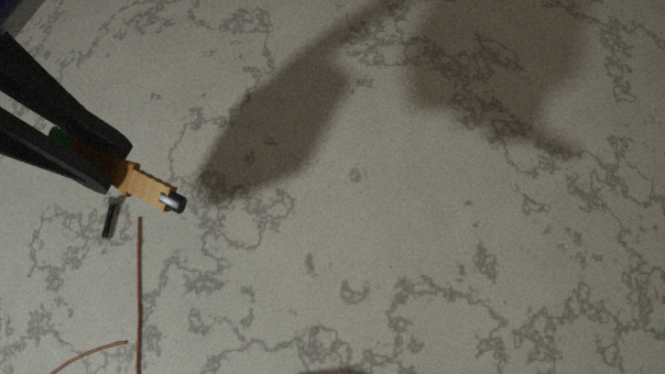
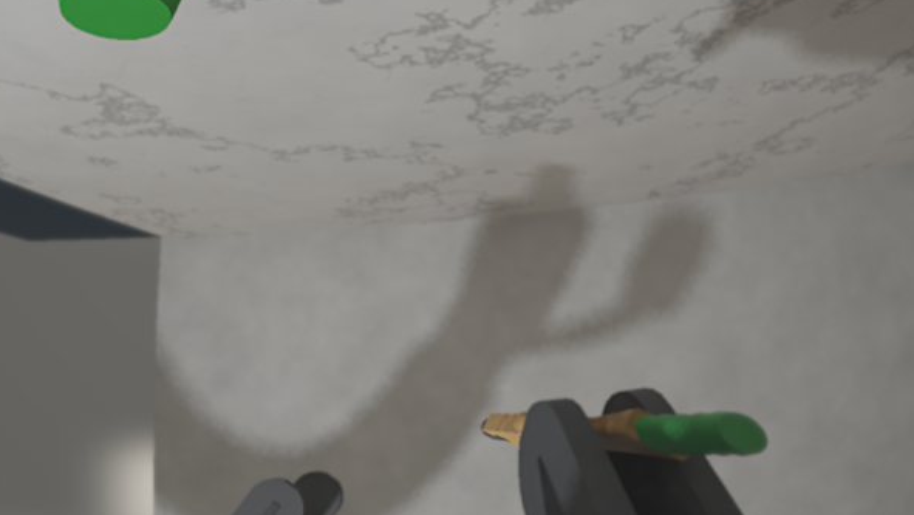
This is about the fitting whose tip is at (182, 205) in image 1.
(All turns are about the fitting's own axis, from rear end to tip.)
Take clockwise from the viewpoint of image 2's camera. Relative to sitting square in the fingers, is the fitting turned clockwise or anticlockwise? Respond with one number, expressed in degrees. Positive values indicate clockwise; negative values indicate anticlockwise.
29
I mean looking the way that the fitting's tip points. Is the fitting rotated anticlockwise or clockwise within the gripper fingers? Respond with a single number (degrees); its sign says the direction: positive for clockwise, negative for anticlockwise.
29
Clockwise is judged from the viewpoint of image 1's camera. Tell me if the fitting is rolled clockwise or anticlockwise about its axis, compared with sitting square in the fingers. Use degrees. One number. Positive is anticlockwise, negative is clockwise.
29
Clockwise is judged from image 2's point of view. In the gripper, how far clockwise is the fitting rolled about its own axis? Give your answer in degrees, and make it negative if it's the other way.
29
